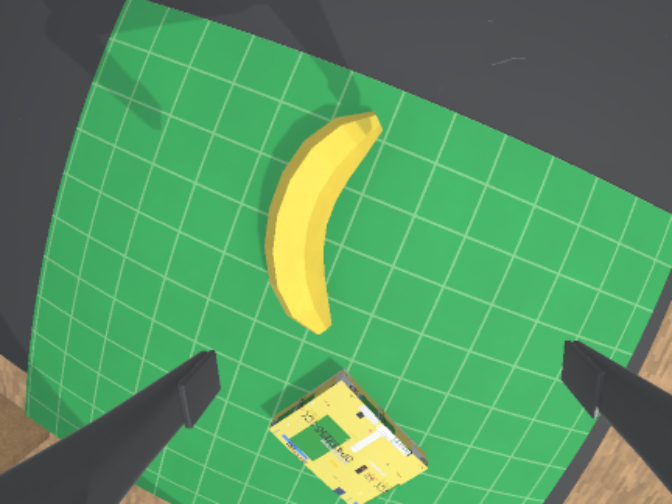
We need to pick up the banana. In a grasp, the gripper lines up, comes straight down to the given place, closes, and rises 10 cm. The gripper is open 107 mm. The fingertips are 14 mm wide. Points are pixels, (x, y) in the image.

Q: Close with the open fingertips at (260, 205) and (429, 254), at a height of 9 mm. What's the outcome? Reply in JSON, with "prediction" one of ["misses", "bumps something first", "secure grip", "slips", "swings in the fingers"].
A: {"prediction": "secure grip"}
